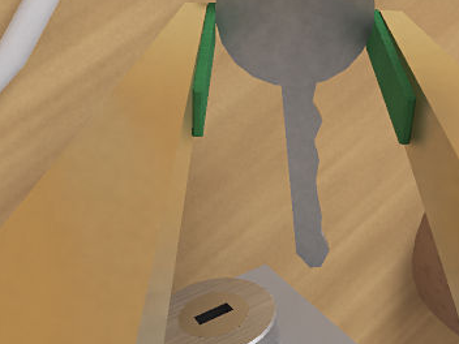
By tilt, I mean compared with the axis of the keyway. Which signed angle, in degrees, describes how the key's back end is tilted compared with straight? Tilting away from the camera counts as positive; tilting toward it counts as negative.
-2°
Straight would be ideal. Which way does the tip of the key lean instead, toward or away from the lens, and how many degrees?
Away from the lens, 2°
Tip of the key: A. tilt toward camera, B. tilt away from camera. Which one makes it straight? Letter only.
A
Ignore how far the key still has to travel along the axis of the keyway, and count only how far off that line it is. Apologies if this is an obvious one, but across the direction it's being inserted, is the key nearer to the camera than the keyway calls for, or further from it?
further
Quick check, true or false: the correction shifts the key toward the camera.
True
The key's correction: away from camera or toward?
Toward the camera.
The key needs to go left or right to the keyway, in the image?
Left
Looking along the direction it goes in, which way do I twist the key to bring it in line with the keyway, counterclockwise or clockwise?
Twist it 30° counterclockwise.
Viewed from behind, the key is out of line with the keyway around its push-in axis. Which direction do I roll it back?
Counterclockwise
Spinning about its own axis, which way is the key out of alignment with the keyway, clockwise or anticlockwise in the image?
It's out clockwise.
